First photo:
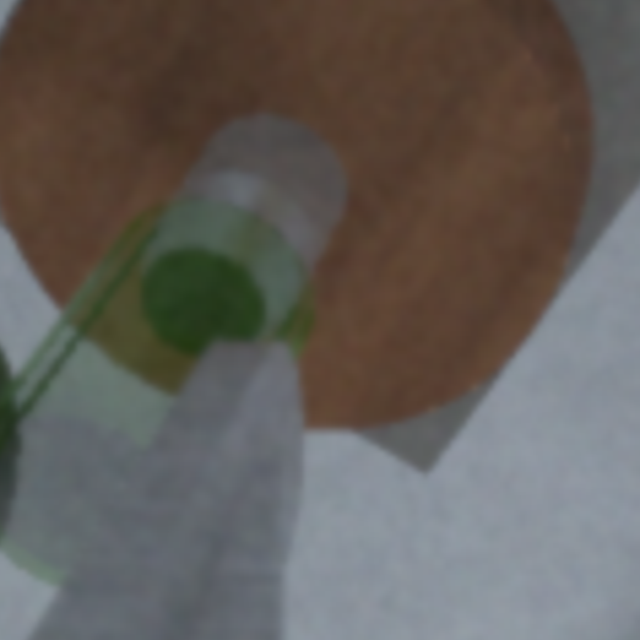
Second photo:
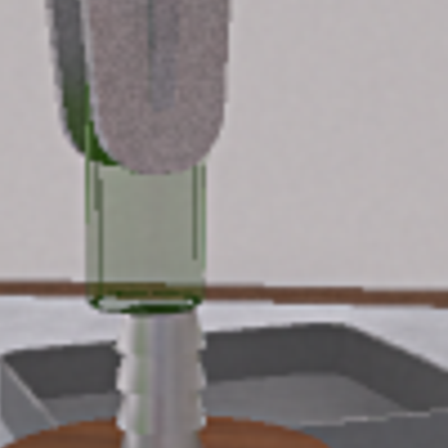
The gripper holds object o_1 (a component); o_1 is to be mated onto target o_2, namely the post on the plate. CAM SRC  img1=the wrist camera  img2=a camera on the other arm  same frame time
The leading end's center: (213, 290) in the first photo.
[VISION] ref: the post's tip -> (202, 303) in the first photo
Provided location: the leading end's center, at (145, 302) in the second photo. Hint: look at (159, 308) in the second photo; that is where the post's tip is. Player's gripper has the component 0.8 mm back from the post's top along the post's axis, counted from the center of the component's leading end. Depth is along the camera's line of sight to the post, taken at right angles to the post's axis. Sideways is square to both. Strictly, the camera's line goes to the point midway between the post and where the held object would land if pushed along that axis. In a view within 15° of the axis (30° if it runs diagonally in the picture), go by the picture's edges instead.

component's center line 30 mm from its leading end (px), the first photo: (85, 491)
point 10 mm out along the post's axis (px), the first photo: (167, 363)
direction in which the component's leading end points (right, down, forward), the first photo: [0.07, -0.52, 0.85]
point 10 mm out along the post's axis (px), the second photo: (158, 238)
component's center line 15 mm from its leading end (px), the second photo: (146, 197)
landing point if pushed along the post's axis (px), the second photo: (145, 307)
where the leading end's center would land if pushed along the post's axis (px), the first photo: (216, 285)

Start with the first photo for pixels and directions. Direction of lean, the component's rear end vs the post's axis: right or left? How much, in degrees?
left, 1 deg

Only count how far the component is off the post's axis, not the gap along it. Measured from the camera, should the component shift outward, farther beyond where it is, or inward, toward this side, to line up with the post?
Outward

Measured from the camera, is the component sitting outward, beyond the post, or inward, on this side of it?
Inward
